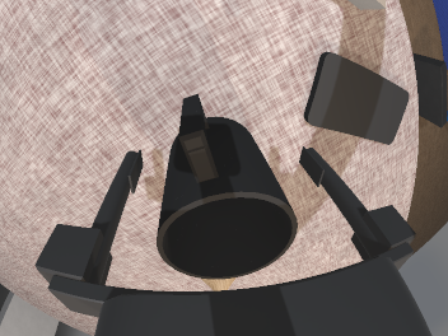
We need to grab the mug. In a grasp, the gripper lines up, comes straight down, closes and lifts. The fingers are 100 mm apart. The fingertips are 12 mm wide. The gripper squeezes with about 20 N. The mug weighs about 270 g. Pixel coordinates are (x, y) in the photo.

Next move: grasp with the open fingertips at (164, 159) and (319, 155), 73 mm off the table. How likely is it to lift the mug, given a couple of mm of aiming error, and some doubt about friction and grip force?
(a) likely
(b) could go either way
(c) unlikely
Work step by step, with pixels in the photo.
Way in: clear.
The fingers overlap it by 31 mm from their tips.
Width at the pads: 11 mm
Once gripped, the pads press on it head-on.
Weight: about 270 g
Center of mass: (217, 180), 35 mm horizontally from the middle of where it's gripped
The pads can hold that.
Answer: a
